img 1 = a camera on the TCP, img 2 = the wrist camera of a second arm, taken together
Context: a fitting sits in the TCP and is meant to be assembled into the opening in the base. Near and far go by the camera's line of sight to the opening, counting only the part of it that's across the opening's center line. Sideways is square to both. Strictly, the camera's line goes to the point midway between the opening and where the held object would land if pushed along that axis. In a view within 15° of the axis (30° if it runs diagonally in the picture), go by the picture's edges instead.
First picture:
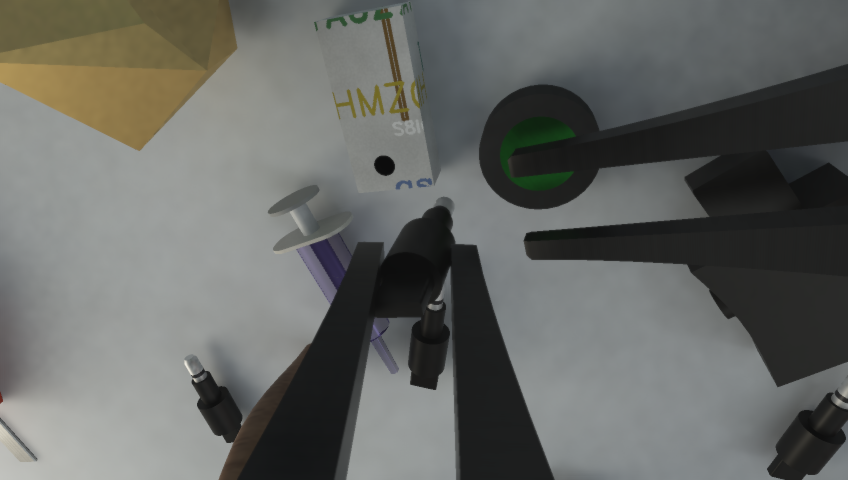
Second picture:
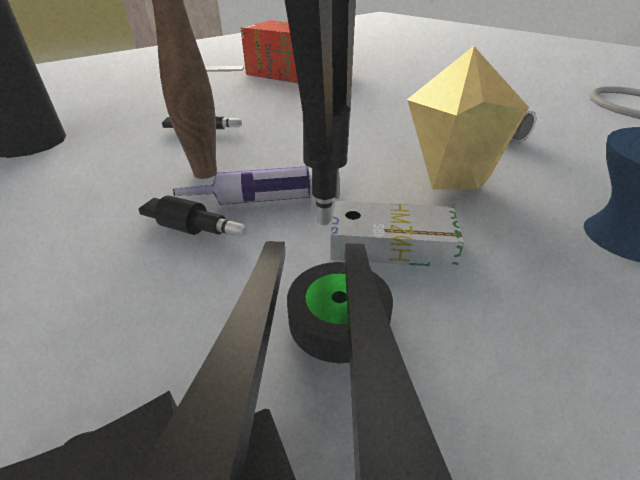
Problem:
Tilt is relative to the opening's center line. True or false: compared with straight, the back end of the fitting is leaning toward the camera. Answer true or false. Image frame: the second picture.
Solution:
false

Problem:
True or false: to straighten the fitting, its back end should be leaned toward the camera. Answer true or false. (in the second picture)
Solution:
true

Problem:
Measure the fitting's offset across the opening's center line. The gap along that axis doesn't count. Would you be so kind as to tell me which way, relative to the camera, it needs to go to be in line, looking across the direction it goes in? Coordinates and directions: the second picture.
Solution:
Away from the camera

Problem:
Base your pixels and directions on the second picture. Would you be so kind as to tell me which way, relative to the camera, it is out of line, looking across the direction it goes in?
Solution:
Toward the camera

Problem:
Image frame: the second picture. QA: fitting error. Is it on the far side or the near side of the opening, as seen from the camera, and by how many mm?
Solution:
Near side, 21.1 mm

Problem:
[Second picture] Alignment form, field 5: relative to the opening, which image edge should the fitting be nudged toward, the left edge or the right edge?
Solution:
Right edge

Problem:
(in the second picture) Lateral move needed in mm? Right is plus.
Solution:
13.1 mm
